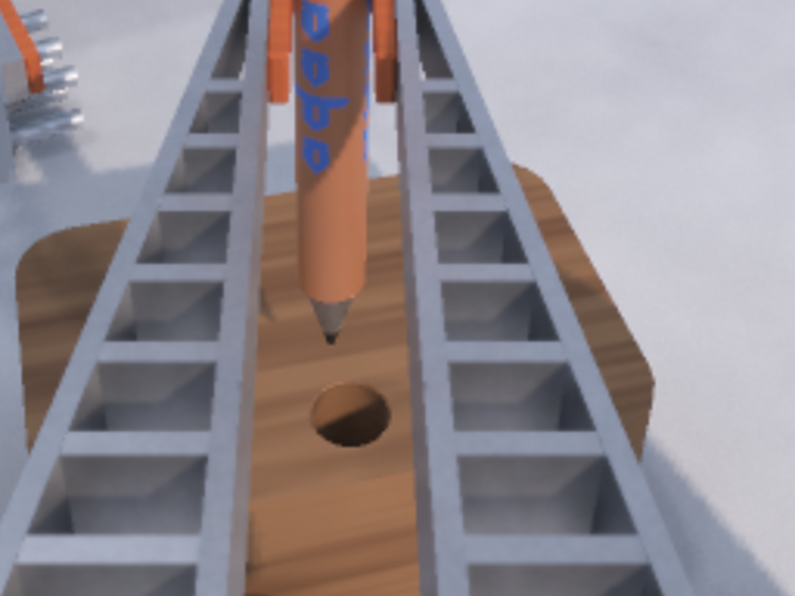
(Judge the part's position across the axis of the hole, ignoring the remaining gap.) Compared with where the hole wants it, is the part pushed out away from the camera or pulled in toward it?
Pushed out
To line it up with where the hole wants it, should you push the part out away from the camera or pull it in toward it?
Pull in
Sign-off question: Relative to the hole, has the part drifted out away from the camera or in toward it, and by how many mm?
Out away from the camera, 2.8 mm
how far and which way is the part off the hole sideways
2.8 mm left
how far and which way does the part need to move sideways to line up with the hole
2.8 mm right
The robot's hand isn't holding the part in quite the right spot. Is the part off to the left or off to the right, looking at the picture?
It's off to the left.
